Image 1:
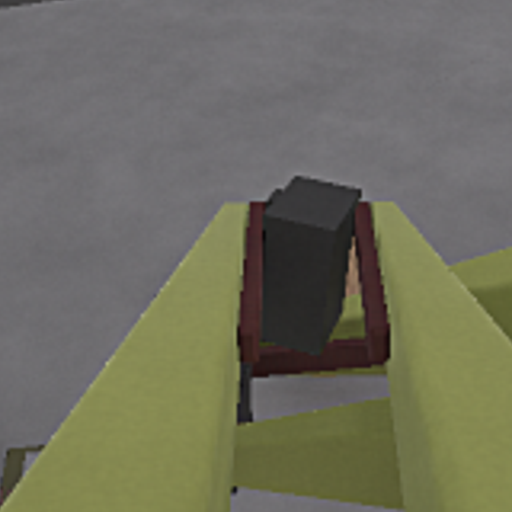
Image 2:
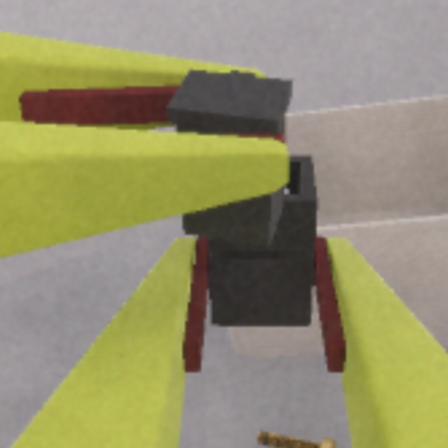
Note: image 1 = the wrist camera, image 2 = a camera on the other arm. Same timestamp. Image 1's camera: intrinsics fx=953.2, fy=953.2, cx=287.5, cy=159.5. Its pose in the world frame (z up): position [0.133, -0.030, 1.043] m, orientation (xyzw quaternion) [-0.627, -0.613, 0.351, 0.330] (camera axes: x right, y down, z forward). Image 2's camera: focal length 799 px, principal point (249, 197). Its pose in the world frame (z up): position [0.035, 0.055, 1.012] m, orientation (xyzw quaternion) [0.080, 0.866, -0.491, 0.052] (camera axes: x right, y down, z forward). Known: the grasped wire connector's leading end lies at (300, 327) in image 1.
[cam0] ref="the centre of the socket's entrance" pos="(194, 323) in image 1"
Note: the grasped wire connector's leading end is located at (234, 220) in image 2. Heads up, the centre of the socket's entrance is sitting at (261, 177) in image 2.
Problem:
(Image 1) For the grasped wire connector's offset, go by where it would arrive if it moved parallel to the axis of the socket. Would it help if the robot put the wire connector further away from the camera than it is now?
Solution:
Yes

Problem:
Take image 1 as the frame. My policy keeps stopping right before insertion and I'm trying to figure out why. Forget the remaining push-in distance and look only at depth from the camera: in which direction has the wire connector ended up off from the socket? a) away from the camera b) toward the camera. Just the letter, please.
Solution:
b

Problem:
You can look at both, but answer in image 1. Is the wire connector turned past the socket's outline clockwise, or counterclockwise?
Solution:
clockwise

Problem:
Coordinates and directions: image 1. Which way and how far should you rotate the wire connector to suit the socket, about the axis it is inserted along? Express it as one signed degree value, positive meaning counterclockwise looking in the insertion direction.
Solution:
+13°

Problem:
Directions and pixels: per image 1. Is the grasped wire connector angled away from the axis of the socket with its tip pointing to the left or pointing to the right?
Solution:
Left

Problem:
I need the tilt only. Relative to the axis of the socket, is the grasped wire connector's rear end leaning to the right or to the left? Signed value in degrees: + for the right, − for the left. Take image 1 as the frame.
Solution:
5

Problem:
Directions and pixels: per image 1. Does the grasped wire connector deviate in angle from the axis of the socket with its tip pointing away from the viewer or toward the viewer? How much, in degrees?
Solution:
Away, 1°

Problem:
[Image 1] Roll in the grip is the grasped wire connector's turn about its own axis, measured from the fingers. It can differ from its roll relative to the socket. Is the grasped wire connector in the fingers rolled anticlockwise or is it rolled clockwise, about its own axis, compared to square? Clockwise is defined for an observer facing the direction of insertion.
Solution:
Clockwise

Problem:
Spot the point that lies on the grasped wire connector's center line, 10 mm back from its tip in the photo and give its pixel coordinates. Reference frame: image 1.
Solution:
(307, 261)

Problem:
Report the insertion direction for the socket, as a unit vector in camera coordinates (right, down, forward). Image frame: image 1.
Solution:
[0.01, 0.92, 0.39]

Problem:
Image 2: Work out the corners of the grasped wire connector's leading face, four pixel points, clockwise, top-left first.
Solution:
(202, 195), (283, 206), (269, 248), (183, 235)

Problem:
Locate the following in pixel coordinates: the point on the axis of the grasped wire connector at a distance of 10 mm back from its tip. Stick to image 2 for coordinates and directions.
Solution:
(233, 155)

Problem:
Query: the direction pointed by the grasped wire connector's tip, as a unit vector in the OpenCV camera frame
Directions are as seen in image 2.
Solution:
[0.01, 0.79, 0.61]

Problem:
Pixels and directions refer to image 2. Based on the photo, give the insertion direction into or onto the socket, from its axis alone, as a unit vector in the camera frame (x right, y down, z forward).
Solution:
[0.00, 0.85, 0.53]

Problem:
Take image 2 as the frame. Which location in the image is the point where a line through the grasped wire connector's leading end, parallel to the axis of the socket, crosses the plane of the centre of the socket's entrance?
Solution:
(234, 236)

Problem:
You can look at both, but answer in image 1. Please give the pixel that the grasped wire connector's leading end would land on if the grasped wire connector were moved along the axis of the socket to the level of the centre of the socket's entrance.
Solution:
(300, 343)
